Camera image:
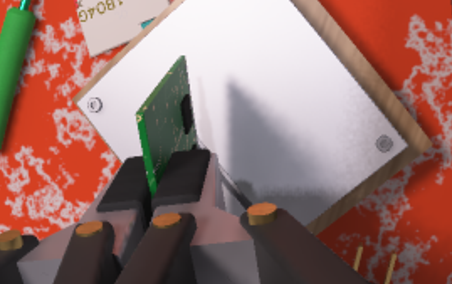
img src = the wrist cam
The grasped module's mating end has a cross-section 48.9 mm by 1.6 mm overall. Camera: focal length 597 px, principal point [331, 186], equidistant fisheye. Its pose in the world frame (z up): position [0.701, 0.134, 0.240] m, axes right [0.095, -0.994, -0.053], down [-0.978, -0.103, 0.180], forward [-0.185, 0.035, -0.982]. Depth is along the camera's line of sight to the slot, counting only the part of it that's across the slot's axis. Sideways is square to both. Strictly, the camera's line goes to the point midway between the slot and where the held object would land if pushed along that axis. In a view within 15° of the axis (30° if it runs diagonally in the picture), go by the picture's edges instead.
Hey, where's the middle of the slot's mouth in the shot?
[207, 157]
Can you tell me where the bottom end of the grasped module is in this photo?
[194, 138]
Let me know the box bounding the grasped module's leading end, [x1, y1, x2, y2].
[180, 56, 209, 213]
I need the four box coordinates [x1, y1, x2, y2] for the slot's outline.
[156, 94, 260, 219]
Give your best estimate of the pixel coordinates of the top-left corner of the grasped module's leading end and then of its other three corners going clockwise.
[180, 57], [185, 56], [209, 212], [204, 213]
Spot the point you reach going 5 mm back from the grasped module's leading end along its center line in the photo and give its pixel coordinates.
[192, 143]
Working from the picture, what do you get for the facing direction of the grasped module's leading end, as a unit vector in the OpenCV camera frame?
[-0.10, -0.39, 0.92]
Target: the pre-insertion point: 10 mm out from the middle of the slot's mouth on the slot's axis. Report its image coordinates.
[199, 161]
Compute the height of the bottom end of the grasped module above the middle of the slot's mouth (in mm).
18.1
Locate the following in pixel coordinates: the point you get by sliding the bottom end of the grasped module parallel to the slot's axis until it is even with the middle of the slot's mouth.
[210, 132]
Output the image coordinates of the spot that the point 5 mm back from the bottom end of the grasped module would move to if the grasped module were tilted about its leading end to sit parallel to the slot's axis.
[190, 140]
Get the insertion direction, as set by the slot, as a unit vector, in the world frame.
[0.00, 0.00, -1.00]
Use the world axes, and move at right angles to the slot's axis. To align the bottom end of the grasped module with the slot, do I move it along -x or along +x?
-x
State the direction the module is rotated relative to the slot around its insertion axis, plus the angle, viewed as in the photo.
clockwise, 34°
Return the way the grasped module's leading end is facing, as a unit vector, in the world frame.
[0.20, 0.17, -0.96]
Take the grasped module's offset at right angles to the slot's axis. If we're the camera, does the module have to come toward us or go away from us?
away from us
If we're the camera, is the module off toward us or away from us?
toward us
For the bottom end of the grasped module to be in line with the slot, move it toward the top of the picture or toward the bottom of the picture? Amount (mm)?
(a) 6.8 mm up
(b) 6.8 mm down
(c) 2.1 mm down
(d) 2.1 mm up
b
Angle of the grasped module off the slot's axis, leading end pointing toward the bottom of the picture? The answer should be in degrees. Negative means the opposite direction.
-15
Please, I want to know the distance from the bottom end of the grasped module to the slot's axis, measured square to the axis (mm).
8.0
